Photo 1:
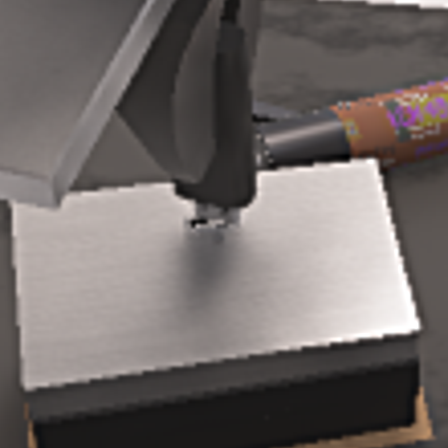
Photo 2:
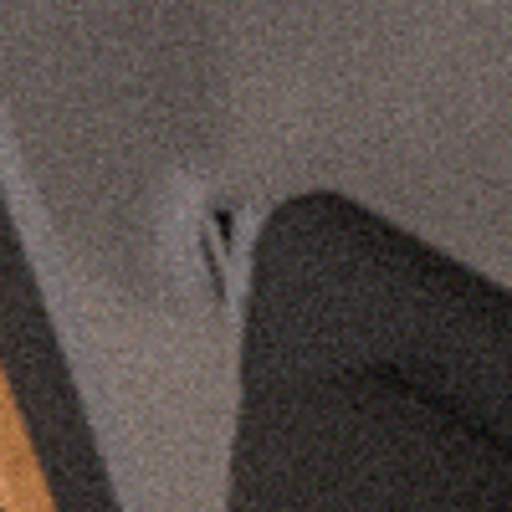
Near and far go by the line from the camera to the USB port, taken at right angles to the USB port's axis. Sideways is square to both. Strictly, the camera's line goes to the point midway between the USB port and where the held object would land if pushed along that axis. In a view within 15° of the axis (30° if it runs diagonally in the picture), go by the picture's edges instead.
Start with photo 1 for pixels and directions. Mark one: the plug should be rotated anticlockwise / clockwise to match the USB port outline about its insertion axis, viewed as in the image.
anticlockwise
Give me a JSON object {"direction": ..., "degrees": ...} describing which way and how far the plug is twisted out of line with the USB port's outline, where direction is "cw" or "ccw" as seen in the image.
{"direction": "cw", "degrees": 26}
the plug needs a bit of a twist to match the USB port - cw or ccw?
ccw
